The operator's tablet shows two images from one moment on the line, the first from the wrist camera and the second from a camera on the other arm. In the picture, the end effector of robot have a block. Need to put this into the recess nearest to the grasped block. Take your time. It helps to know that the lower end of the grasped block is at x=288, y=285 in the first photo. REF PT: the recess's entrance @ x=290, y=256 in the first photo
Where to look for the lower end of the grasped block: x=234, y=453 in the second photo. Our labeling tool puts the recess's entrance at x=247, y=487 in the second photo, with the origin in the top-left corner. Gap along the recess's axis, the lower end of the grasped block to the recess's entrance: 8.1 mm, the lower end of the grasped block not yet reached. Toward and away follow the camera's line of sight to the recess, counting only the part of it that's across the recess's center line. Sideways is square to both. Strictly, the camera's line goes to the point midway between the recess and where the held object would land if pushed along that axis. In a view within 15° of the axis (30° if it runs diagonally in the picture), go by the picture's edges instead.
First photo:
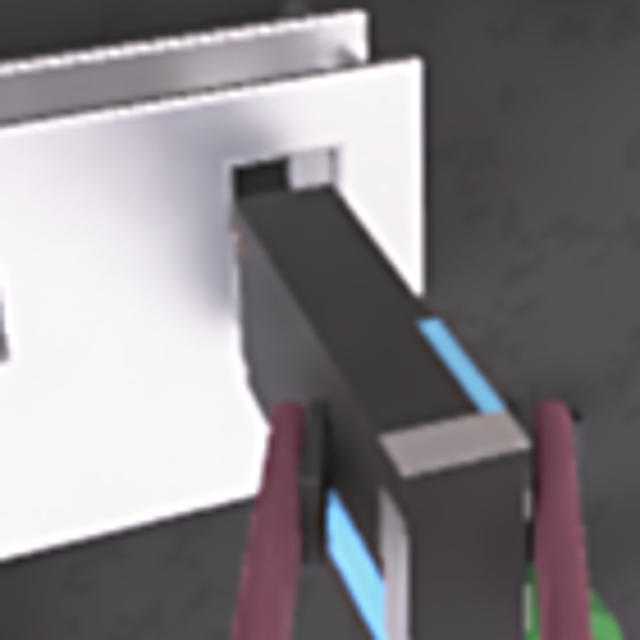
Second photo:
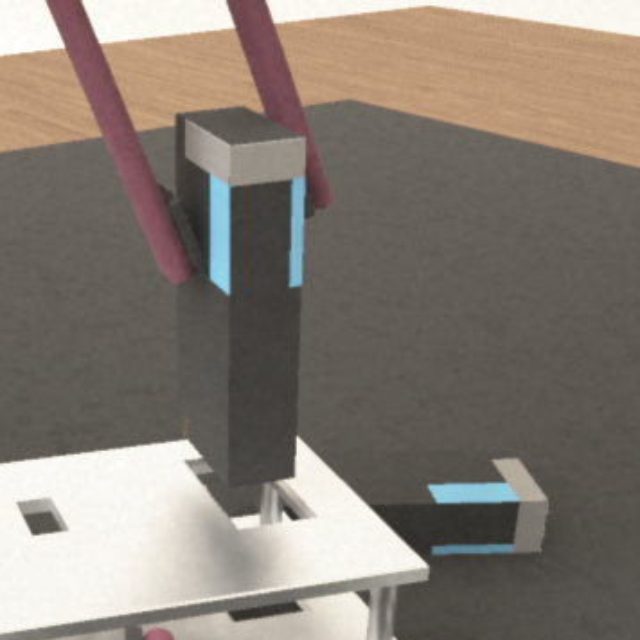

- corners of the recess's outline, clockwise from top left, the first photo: x=232, y=168, x=337, y=149, x=344, y=336, x=246, y=358
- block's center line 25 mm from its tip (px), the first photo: x=345, y=377
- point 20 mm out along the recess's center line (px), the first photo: x=339, y=322
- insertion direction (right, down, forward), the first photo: [-0.40, -0.42, 0.81]
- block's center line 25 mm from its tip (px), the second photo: x=235, y=336
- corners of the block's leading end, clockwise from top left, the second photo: x=178, y=430, x=240, y=420, x=295, y=478, x=228, y=489
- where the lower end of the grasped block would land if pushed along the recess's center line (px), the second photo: x=233, y=489
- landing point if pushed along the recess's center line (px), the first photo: x=269, y=259
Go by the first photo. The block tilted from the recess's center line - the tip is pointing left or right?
right
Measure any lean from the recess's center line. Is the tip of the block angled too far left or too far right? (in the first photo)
Too far right
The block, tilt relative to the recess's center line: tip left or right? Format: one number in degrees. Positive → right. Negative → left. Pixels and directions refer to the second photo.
2
